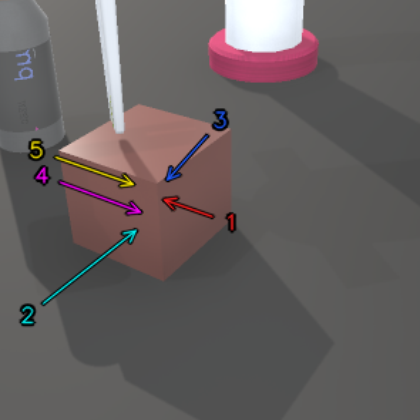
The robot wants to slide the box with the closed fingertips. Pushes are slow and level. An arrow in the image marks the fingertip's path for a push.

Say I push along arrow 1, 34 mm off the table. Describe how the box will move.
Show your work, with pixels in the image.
The push goes from (212, 216) to (164, 199).
In the image, it goes mostly left.
The center of mass is at (150, 187). Projected to the push's height, it's at (149, 175).
The push's line passes below the center of mass.
Pushing left, below the center of mass, turns it clockwise.
Answer: It slides, and turns clockwise by about 10° (seen from above).
